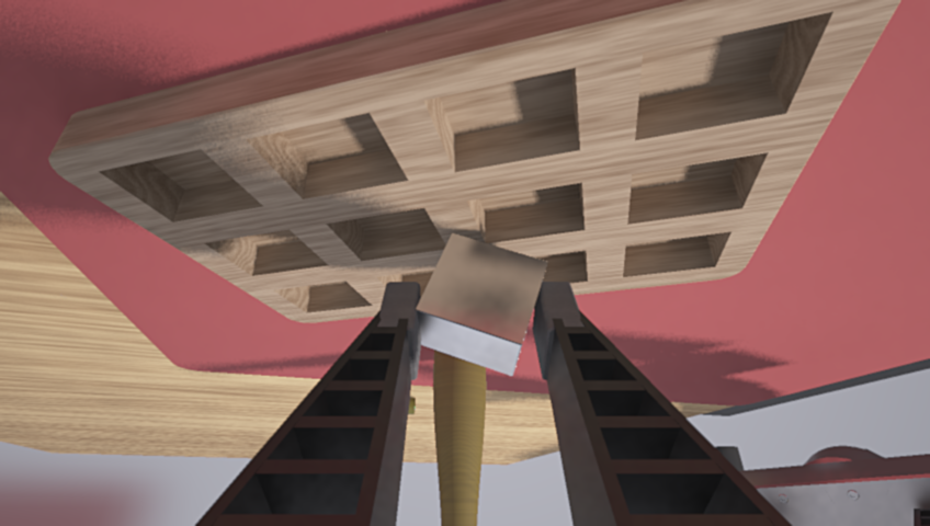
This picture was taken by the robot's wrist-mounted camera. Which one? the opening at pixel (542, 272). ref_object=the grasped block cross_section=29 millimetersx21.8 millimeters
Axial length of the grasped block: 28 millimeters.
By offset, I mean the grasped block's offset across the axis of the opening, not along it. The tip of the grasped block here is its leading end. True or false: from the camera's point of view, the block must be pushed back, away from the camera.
True
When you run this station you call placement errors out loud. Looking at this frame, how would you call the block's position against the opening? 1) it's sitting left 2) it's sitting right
1
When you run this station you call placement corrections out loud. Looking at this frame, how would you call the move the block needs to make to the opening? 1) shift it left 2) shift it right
2
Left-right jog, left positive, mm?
-15 mm
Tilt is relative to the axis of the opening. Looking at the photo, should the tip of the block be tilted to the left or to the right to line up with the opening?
To the left.
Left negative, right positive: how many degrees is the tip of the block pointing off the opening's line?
19°
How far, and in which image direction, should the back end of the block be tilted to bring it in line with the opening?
19° to the right
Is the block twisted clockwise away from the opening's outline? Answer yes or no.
Yes
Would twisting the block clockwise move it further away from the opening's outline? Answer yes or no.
Yes
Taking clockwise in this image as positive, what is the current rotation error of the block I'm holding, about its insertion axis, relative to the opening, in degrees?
+15°
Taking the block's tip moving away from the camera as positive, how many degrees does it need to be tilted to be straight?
-9°
